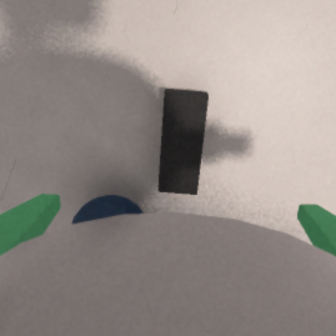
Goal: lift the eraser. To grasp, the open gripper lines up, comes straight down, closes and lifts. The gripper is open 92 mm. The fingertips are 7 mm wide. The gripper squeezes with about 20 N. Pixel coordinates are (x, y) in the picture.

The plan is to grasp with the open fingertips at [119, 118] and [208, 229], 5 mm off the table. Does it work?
No.
